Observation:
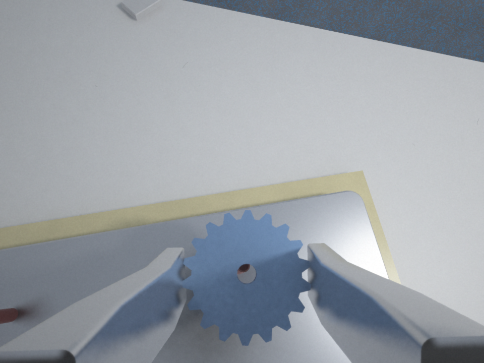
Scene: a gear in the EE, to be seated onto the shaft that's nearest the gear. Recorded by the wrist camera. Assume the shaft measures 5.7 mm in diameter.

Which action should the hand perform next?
Tilt the gear's rear end 6.9 degrees right and 3.6 degrees up in the image, pivoting on its leading end. Move the gear 3.6 mm up in the image. Then guide it straight on.
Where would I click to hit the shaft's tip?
(243, 265)
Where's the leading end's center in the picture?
(246, 273)
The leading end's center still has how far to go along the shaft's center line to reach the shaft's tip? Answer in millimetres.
Unclear from nearly end-on: about 0 to 11 mm. A look from the side would help.
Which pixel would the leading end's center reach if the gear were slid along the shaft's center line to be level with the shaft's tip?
(244, 274)
